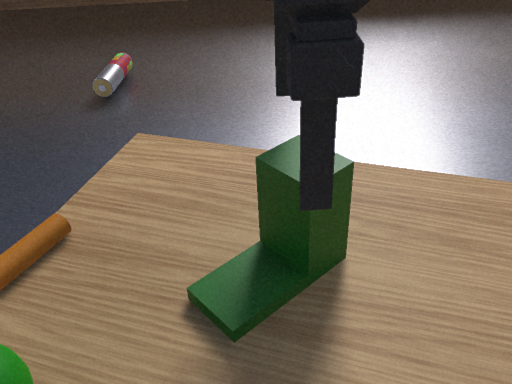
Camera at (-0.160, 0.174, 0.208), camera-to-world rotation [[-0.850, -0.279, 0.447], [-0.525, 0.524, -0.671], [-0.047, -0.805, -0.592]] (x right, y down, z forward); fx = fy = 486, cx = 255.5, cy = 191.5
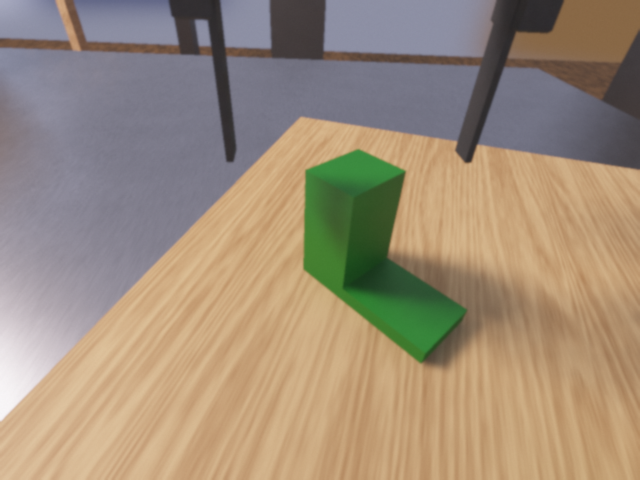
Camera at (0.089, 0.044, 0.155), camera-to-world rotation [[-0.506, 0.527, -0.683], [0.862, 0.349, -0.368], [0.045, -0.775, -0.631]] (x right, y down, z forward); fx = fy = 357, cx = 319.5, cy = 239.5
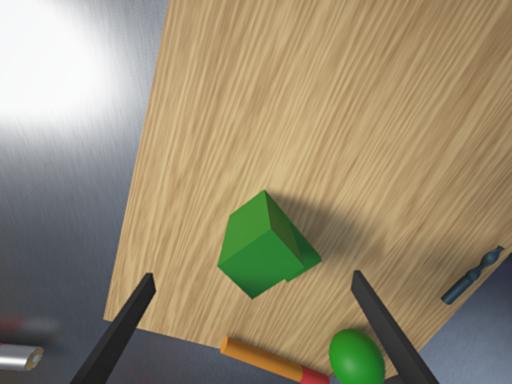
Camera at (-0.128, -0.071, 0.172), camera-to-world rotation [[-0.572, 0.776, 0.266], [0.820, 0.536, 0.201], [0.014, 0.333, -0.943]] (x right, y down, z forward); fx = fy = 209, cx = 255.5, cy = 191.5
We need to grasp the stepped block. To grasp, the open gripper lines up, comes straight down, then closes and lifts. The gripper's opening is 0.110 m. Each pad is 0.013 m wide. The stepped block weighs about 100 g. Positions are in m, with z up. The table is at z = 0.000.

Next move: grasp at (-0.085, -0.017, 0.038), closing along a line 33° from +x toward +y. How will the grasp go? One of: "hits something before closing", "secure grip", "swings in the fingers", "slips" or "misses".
slips
